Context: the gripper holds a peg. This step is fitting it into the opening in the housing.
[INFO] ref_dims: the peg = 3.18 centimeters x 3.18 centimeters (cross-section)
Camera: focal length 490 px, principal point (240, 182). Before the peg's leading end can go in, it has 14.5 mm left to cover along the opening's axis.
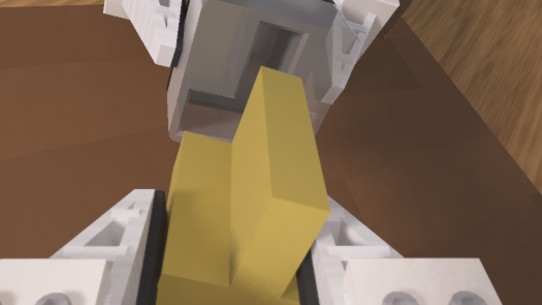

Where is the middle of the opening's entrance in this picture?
(260, 91)
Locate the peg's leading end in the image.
(256, 132)
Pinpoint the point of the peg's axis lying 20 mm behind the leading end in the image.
(259, 187)
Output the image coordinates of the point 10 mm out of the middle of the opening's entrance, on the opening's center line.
(267, 114)
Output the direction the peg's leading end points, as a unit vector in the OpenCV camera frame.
[0.00, -0.62, 0.78]
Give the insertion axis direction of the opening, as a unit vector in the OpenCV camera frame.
[-0.13, -0.67, 0.73]
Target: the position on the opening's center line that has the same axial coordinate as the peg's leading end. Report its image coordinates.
(270, 126)
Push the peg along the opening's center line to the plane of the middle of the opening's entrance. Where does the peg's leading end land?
(247, 97)
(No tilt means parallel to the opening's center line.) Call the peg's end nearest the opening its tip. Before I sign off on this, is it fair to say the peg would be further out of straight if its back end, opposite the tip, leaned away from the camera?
No
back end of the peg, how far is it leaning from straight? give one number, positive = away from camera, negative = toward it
-6°
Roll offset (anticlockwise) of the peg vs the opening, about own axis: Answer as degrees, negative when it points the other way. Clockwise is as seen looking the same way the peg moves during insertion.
-1
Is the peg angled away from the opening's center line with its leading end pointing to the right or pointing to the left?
right
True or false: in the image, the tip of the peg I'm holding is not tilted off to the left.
True
